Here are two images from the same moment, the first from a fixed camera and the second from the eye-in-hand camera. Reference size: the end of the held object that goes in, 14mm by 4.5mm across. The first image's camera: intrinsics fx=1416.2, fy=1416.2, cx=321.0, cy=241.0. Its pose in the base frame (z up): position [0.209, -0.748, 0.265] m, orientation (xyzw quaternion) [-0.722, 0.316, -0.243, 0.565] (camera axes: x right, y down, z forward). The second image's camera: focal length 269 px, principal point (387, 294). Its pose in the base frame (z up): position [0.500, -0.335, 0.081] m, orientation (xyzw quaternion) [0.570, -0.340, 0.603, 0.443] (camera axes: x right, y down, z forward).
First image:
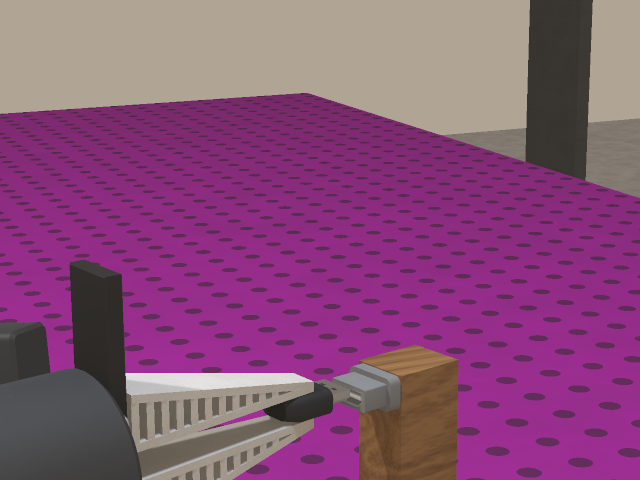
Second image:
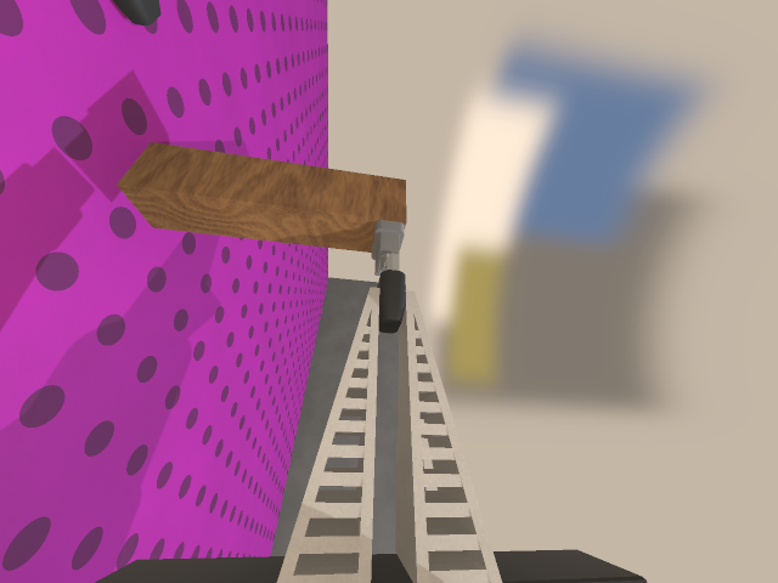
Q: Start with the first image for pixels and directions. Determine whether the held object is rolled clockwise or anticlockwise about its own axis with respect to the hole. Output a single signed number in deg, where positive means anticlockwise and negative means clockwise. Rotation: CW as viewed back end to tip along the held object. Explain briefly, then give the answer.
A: Across its tip, its midline runs from (337, 396) to (337, 384)
Matched to the hole, that would run from (337, 396) to (337, 384)
So it's rolled about 0°
Answer: 0
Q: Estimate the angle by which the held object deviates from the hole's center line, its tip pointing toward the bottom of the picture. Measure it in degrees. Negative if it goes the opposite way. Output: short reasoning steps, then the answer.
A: Tip at (337, 390)
20 mm back along its center line: (293, 402)
If it were straight, that would be at (292, 403)
The difference has a component of 0.0 px toward the bottom of the picture
At about 2.94 px/mm, that's 0.0 / 2.94 = 0.0 mm
Its back end leans asin(0.0 / 20) = 0° that way
Answer: 0
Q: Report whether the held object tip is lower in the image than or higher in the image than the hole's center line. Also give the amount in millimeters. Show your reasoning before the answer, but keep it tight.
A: Tip at (337, 390), hole at (348, 395)
Gap along the axis ≈ 1.8 mm
Pushed straight in, it lands at (341, 388)
Its miss has a component of 7.9 px toward the top of the picture
Scale that way ≈ 2.87 px/mm
Offset = 7.9 / 2.87 = 2.8 mm
Answer: 2.8 mm higher
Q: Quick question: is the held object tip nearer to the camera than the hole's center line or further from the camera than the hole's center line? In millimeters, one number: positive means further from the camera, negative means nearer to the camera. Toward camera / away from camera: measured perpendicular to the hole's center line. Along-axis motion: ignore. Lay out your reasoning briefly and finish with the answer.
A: The first image: tip at (337, 390), hole at (348, 395)
The second image: tip at (390, 263), hole at (386, 264)
Let g be the gap along the axis, d the offset away from the first image's camera, and s the offset downward in the first image
s ≈ -2.8 mm
In the first image it looks 3.1 mm out along the axis: 0.8 g + 0.61 d = 3.1
In the second image it looks -0.6 mm out along the axis: 0.8 g - 0.57 d + 0.19 s = -0.6
Solving: g = 1.8 mm, d = 2.7 mm
Answer: +2.7
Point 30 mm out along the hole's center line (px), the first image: (280, 415)
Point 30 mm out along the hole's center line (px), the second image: (384, 329)
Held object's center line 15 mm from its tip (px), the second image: (390, 294)
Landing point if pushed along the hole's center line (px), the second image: (390, 259)
